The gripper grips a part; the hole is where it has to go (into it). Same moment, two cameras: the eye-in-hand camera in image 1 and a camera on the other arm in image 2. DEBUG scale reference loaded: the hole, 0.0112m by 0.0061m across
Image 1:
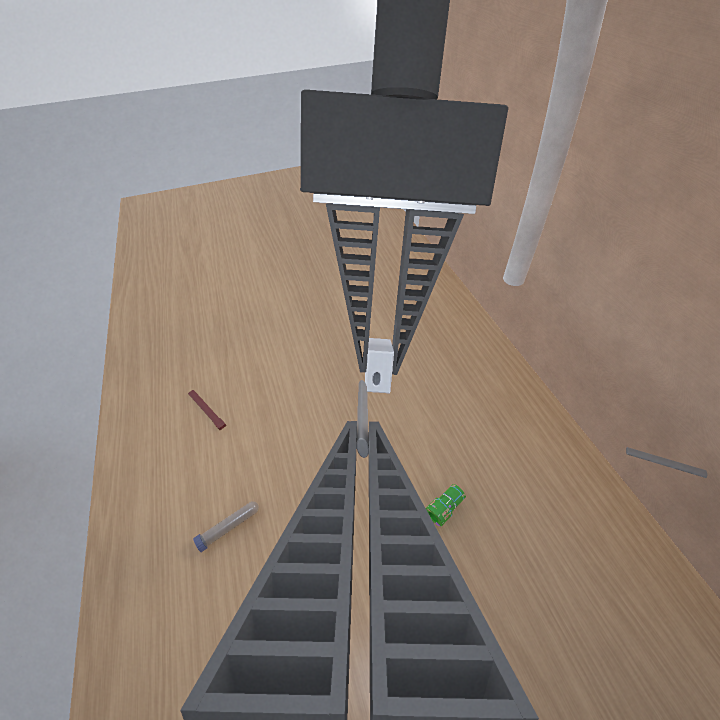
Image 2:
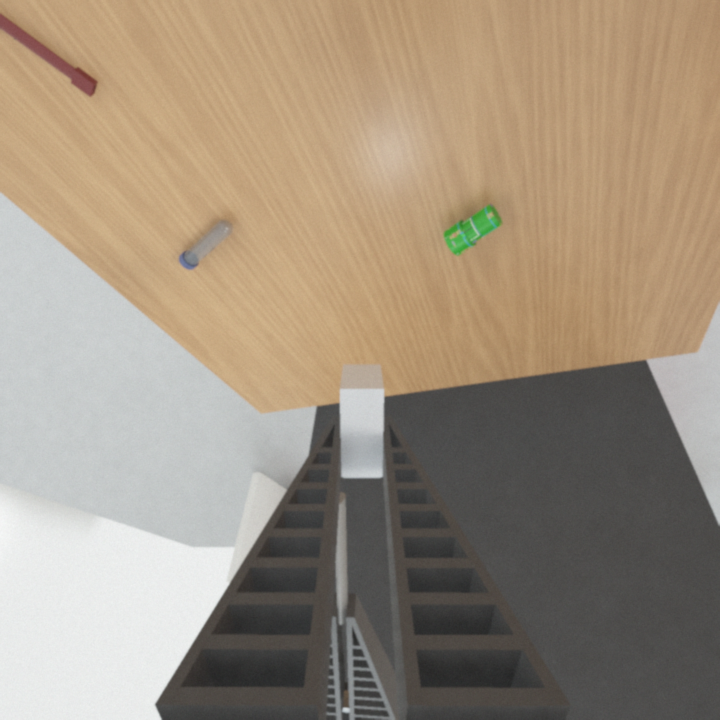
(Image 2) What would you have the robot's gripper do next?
Roll the part 16 deg clockwise, as seen from its back end. Move the part 10.8 mm right and 1.4 mm farther from the camera. Then push it straight in.

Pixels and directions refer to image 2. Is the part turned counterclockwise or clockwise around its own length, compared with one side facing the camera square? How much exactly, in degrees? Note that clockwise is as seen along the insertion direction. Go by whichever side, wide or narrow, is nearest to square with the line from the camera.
20 deg counterclockwise

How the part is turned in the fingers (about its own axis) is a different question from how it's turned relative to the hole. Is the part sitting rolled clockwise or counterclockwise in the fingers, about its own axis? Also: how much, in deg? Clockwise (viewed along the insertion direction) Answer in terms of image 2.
12 deg counterclockwise
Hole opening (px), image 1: (376, 379)
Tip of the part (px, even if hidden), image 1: (362, 387)
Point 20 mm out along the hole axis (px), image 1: (377, 387)
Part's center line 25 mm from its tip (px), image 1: (362, 400)
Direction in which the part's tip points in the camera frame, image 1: [0.01, -0.27, 0.96]
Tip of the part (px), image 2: (339, 497)
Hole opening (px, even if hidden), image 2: (358, 454)
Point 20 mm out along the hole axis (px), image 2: (358, 485)
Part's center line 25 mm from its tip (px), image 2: (340, 534)
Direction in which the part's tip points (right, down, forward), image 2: [-0.01, -0.95, -0.32]
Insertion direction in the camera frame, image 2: [0.00, -0.95, -0.31]
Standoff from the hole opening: 26.4 mm
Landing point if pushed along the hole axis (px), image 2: (338, 456)
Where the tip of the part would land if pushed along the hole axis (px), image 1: (362, 375)
